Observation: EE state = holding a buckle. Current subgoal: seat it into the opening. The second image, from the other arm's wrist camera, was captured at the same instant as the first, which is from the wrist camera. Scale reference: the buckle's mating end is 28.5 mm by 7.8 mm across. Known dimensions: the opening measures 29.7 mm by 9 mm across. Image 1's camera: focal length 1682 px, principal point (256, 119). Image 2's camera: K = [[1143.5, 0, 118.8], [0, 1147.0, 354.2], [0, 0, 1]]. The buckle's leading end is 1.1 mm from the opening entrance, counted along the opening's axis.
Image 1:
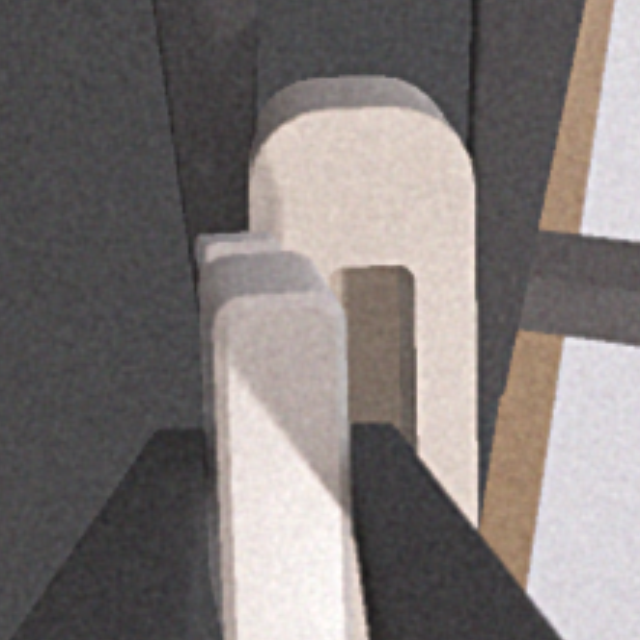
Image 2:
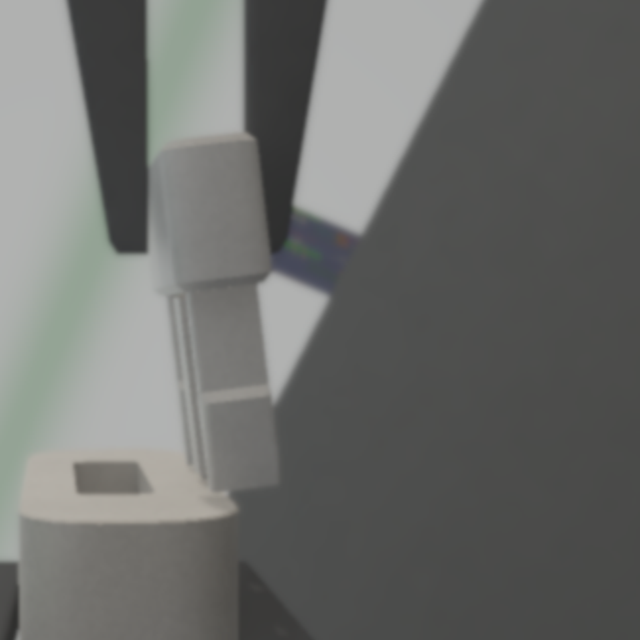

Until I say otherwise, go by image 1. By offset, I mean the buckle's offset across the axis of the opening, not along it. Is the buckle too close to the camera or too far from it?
Too close
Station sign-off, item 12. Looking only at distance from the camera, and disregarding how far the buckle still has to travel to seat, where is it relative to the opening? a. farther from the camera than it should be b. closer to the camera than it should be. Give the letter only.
b
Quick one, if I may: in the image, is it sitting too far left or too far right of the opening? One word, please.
left
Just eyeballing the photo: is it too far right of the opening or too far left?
It's too far left.
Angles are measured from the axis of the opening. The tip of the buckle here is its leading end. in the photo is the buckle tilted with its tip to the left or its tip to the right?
left
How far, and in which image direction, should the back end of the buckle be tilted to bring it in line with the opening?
7° to the left
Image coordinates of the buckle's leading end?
(237, 353)
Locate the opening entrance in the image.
(374, 403)
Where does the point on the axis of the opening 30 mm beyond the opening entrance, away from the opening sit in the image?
(397, 515)
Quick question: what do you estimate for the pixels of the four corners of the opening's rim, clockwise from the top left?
(327, 267), (414, 264), (419, 535), (334, 538)
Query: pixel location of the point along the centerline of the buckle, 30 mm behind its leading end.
(273, 454)
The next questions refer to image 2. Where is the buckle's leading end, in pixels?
(229, 472)
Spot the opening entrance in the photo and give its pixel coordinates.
(110, 476)
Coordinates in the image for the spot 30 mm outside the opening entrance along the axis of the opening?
(108, 236)
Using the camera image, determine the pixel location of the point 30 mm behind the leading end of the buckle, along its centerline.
(199, 225)
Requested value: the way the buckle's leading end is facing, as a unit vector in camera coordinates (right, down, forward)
[0.12, 0.99, 0.04]
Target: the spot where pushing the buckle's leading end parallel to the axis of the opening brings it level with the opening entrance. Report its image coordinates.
(229, 481)
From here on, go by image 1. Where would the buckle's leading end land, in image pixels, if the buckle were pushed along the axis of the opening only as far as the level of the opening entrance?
(237, 350)
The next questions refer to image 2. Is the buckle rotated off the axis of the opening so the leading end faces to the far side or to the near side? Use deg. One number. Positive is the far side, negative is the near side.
+1
